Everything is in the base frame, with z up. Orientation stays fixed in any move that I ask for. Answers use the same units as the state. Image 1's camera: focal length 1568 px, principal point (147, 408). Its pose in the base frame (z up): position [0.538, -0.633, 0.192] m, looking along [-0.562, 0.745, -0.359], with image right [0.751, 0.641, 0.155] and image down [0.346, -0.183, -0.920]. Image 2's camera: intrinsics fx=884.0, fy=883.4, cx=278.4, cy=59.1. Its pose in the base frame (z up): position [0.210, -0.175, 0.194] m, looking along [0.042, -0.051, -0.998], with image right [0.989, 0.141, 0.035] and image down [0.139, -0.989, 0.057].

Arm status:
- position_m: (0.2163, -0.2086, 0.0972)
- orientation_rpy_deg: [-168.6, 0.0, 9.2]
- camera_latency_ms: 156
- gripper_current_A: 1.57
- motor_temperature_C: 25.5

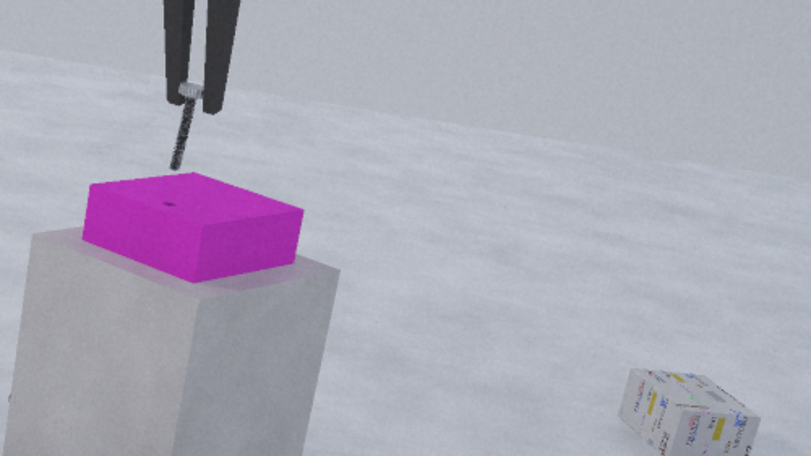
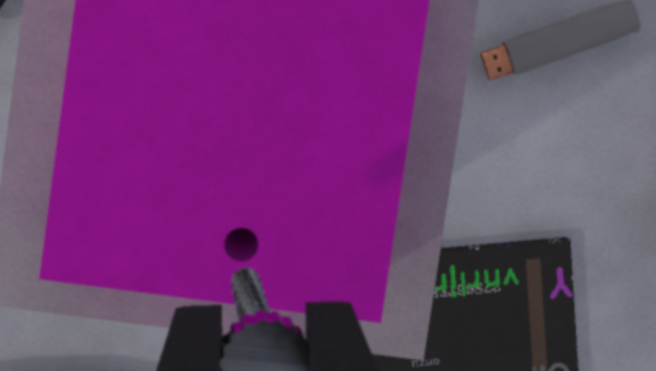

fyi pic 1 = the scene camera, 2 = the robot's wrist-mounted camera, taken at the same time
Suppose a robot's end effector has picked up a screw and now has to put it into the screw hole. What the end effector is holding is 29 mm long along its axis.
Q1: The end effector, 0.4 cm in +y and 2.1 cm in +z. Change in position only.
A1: (0.0000, 0.0040, 0.0210)
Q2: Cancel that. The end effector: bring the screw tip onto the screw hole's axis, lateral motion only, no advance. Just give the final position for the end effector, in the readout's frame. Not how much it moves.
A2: (0.2154, -0.2071, 0.0972)
